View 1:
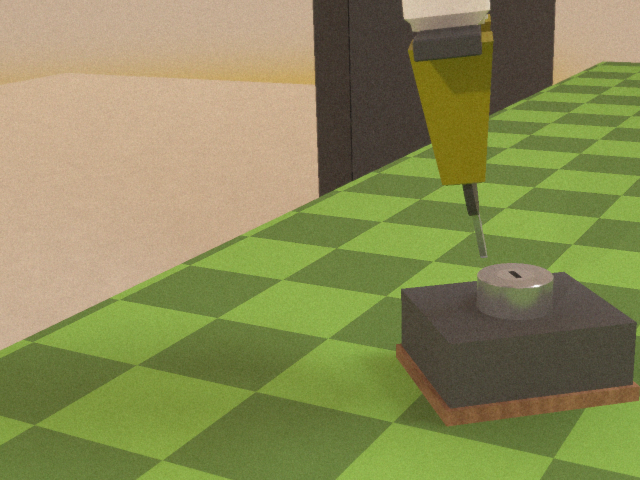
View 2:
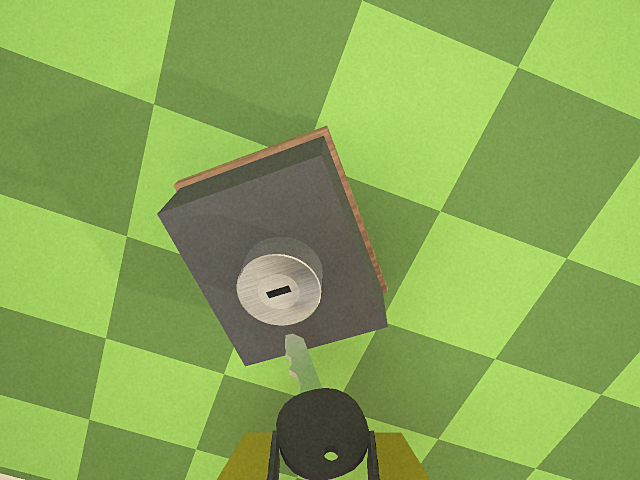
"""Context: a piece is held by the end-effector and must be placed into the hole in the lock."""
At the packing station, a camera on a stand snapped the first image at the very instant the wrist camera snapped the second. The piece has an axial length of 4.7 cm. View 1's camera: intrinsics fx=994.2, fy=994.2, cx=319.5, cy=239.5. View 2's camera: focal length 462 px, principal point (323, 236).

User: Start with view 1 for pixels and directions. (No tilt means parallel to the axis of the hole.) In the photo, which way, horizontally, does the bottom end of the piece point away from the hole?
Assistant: Right
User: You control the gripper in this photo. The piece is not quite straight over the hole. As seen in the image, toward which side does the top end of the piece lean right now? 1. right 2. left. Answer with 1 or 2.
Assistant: 2
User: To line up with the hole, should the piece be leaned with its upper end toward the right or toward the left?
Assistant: Its upper end should be leaned toward the right.
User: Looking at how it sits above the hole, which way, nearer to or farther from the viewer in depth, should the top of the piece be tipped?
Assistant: Away from the viewer
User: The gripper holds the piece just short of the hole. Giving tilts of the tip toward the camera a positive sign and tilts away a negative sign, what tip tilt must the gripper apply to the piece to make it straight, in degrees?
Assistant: +21°
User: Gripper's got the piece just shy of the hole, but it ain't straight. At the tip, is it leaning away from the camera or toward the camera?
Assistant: Away
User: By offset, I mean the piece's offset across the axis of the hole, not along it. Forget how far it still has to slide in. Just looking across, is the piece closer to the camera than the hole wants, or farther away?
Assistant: closer
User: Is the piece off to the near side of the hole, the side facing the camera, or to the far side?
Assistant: near
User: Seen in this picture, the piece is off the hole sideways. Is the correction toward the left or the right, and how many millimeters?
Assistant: Toward the right, 11.7 mm
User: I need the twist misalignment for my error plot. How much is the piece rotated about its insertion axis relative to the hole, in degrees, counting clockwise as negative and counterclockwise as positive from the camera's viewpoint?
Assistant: -21°
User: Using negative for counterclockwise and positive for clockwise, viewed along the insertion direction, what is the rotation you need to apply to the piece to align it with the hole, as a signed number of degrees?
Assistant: -21°
